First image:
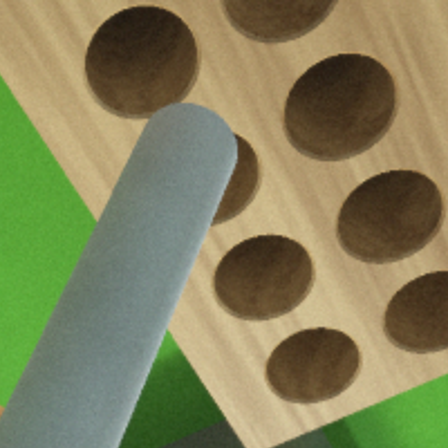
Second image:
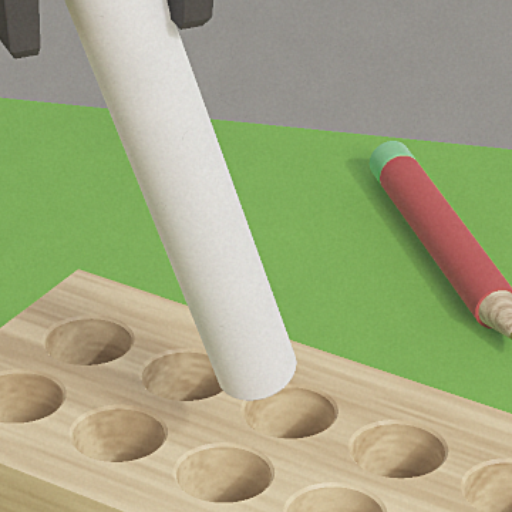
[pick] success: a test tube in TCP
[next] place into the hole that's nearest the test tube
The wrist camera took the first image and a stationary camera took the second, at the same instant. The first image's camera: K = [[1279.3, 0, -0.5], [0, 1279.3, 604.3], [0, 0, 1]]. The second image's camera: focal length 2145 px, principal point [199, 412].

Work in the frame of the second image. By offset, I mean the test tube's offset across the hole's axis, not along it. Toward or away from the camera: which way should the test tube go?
Toward the camera

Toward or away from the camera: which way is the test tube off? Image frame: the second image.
Away from the camera

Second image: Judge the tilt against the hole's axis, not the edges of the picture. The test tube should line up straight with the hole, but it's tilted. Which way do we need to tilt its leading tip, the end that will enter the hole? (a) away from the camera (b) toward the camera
b

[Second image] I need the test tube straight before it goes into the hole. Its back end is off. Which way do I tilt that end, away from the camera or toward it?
Away from the camera.

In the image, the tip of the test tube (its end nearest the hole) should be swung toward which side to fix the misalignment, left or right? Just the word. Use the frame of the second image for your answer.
left

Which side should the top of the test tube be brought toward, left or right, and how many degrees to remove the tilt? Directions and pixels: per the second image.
Right, 15°

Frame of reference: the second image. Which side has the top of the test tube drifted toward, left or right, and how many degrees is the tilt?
Left, 15°

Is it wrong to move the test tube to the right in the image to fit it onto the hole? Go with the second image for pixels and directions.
Yes

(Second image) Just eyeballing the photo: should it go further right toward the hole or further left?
It should go further left.
